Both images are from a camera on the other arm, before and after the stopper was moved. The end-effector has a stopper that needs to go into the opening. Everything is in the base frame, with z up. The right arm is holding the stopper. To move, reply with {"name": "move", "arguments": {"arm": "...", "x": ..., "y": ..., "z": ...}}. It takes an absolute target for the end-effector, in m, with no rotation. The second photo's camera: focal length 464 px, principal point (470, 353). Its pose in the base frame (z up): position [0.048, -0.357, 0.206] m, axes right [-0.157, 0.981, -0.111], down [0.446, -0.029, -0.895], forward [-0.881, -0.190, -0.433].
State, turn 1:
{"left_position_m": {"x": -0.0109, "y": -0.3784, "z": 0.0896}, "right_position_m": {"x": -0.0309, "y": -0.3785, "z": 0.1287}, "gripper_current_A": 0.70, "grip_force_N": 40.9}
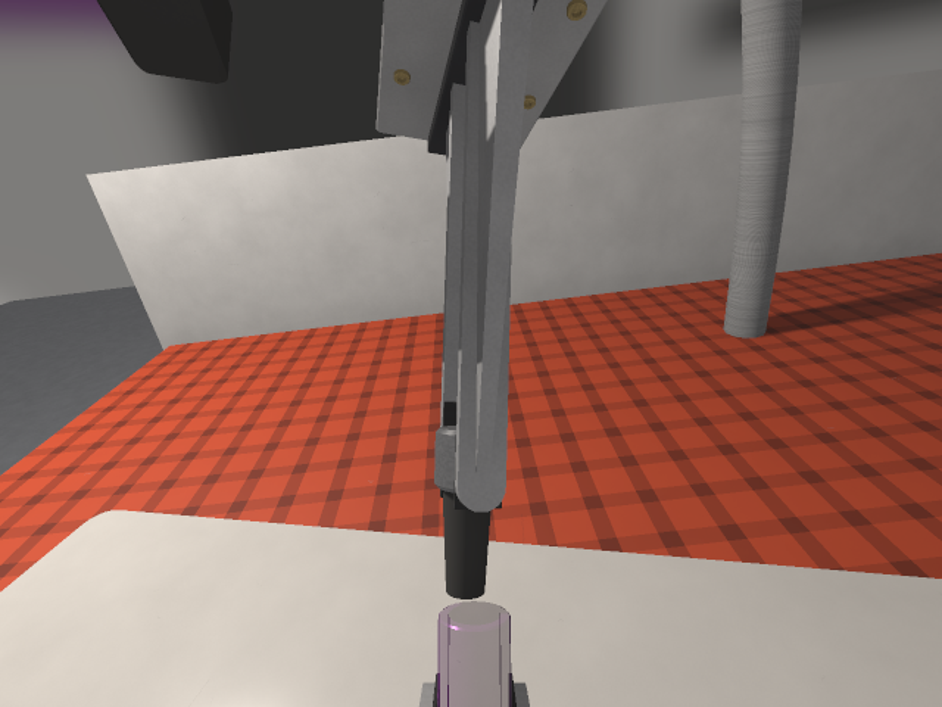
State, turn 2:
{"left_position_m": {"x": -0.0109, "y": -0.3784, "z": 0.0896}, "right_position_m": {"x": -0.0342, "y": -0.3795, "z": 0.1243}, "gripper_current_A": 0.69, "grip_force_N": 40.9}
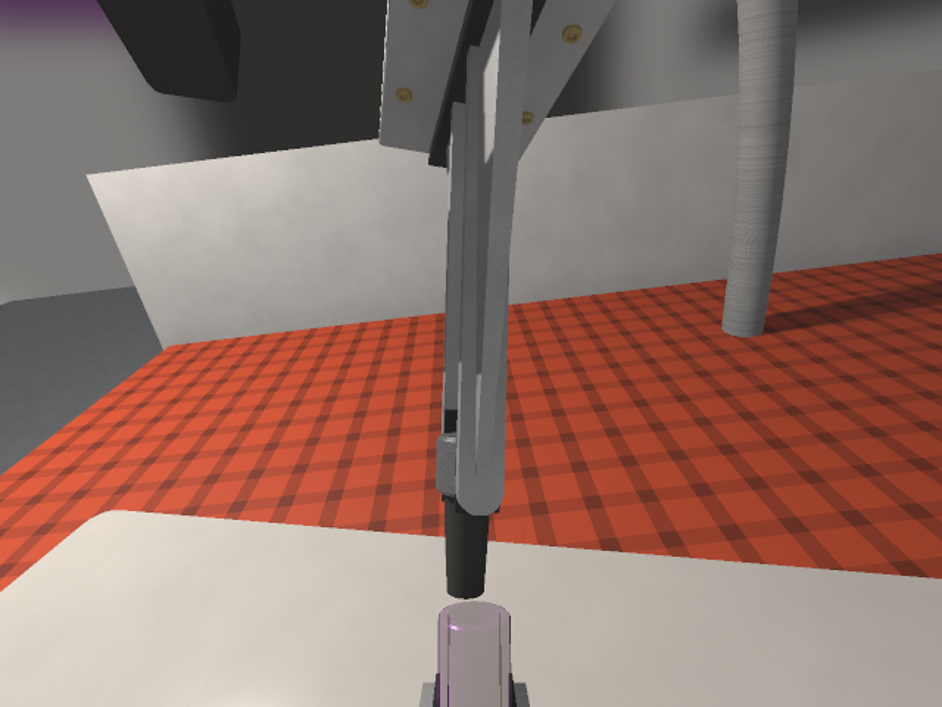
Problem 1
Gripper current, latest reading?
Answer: 0.69 A

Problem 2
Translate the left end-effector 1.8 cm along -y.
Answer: {"name": "move", "arguments": {"arm": "left", "x": -0.0109, "y": -0.3964, "z": 0.0896}}

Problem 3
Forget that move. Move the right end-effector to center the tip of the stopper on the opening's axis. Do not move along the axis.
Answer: {"name": "move", "arguments": {"arm": "right", "x": -0.0265, "y": -0.3755, "z": 0.1297}}

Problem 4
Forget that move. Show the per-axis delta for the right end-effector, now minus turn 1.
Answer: {"x": -0.0033, "y": -0.0010, "z": -0.0044}

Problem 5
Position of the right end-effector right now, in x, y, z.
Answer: {"x": -0.0342, "y": -0.3795, "z": 0.1243}
